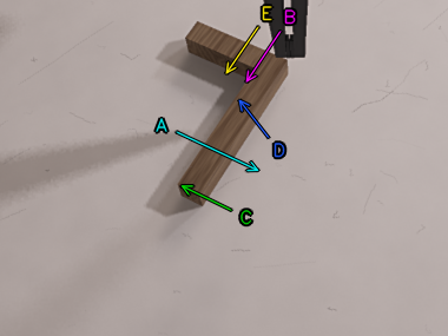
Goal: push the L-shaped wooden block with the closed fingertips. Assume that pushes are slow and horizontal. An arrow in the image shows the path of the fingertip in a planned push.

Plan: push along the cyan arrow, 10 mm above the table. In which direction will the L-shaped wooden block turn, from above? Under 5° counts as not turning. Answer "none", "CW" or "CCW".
CCW
